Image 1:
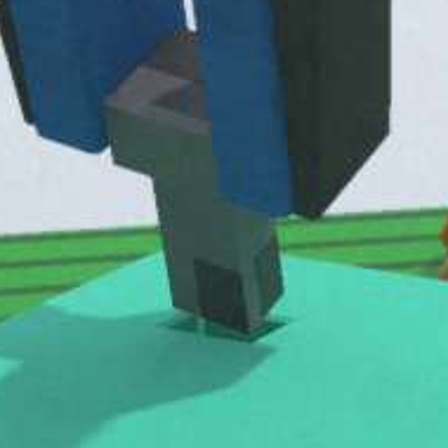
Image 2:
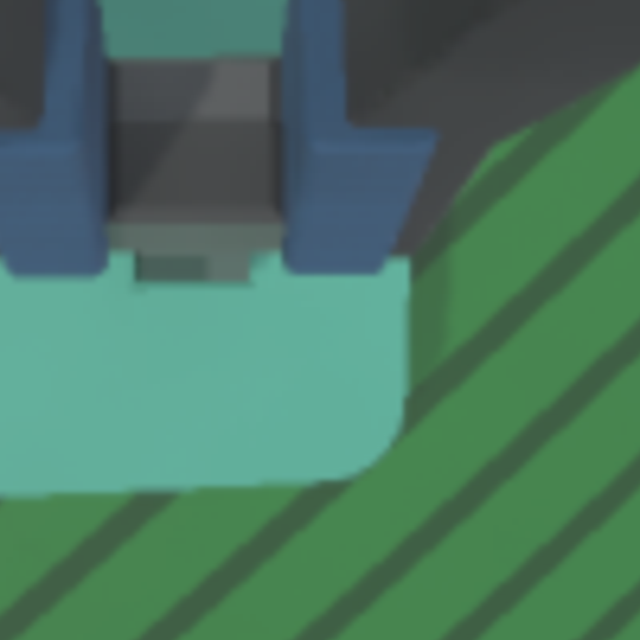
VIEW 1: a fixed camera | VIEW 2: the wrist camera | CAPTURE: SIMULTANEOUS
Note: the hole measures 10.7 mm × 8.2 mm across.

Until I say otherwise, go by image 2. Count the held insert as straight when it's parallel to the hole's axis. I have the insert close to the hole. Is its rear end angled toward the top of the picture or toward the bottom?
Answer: Top
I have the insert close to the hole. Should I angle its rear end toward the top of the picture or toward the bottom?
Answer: Bottom
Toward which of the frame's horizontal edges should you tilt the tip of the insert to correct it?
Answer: Toward the top edge
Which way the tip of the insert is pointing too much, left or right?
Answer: It points too much to the right.
